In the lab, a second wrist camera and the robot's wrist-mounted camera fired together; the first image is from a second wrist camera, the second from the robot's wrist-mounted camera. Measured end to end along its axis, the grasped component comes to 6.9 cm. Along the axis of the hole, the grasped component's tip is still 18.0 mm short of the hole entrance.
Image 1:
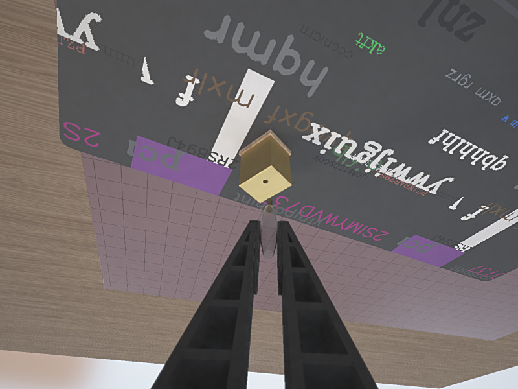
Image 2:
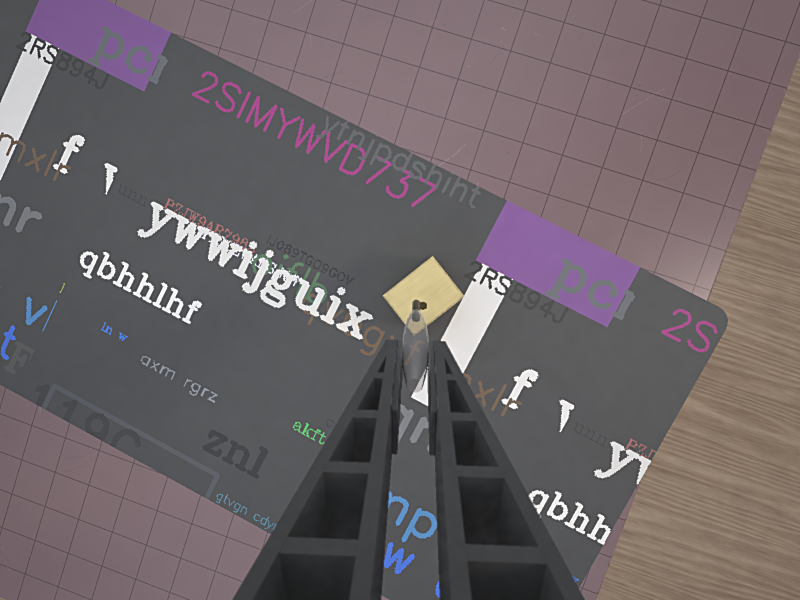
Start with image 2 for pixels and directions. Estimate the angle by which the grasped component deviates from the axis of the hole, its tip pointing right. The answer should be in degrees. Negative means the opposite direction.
-1.3

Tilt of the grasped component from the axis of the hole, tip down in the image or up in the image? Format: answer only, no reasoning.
up

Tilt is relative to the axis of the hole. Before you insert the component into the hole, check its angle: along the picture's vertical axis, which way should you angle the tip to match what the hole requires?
Down

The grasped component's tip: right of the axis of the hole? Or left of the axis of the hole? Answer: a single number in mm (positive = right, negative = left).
-2.9

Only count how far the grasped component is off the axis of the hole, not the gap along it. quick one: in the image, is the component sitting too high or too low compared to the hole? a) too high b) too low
a

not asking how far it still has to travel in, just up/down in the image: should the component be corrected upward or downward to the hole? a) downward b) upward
a
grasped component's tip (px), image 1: (269, 200)
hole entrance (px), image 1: (265, 181)
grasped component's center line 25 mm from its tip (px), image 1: (269, 215)
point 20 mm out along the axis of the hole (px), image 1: (265, 200)
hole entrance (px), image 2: (423, 305)
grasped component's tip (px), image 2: (416, 303)
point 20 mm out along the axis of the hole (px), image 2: (422, 307)
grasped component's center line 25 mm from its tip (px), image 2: (415, 327)
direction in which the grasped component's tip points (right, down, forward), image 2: [0.04, -0.40, 0.91]
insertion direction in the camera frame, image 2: [0.07, -0.04, 1.00]
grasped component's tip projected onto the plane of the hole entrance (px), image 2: (417, 301)
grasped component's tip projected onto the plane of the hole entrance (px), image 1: (269, 183)
